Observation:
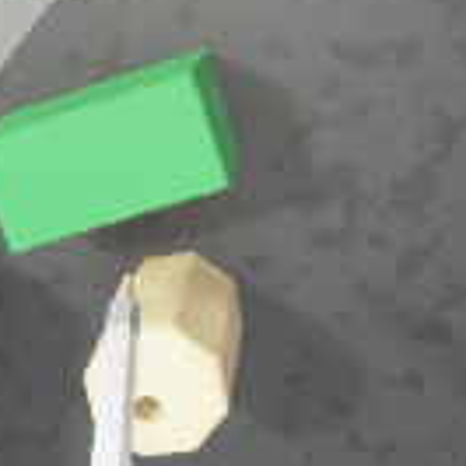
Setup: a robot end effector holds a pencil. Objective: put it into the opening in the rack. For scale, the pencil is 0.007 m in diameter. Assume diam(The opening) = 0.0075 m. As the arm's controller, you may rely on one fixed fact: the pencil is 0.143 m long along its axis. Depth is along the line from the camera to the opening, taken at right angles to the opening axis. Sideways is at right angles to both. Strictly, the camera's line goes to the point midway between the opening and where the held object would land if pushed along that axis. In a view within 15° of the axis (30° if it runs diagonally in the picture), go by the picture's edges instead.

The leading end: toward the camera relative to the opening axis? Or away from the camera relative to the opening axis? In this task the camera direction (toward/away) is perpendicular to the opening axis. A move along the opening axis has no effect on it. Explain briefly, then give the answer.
Leading end at (127, 276), opening at (147, 409)
Gap along the axis ≈ 18.2 mm
Pushed straight in, it lands at (139, 249)
Its miss has a component of 147.4 px toward the camera
Scale that way ≈ 3.74 px/mm
Offset = 147.4 / 3.74 = 39.4 mm
So: toward

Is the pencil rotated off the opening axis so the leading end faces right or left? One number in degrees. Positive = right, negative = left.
-9

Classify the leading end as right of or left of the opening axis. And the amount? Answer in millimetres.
15.1 mm left

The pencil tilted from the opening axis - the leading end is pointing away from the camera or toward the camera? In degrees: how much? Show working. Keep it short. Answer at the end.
Leading end at (127, 276)
50 mm back along its center line: (115, 411)
If it were straight, that would be at (85, 372)
The difference has a component of 29.4 px away from the camera
At about 4.78 px/mm, that's 29.4 / 4.78 = 6.2 mm
Its back end leans asin(6.2 / 50) = 7° that way, so its leading end points toward the camera
So: 7° toward
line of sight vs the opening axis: 28°
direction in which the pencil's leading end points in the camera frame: [-0.09, -0.57, 0.82]
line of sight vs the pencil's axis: 30°
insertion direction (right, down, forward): [0.01, -0.42, 0.91]
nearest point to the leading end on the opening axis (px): (137, 444)
